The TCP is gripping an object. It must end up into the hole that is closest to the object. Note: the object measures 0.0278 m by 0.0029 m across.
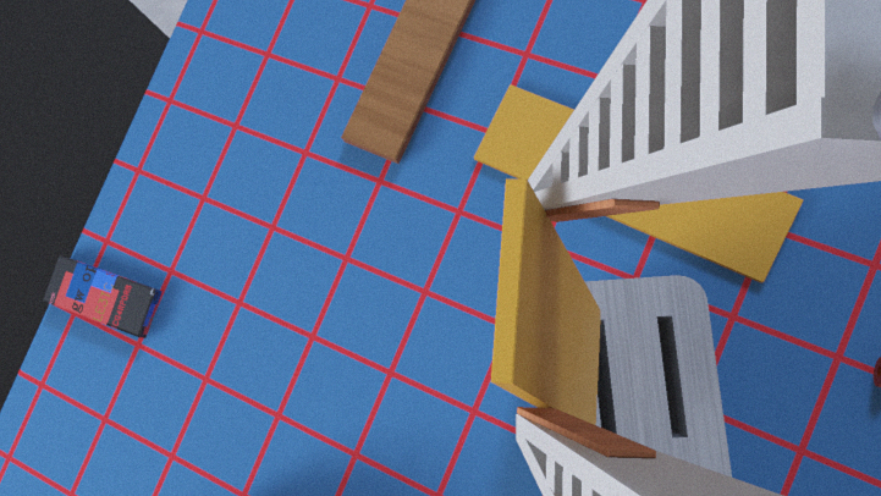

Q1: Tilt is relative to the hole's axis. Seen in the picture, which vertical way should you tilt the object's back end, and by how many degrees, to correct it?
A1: Down, 7°
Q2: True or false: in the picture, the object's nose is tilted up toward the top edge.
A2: False
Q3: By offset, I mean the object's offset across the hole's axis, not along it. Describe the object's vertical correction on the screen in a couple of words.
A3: Move it down
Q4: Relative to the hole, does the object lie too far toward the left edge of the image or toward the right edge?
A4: It lies too far toward the left edge.
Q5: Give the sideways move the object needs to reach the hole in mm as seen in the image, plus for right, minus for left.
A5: +3.4 mm
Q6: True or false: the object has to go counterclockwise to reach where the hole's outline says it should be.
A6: True.
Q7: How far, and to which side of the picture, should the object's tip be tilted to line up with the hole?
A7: 9° to the left
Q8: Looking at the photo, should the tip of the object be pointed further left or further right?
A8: It should be pointed further left.
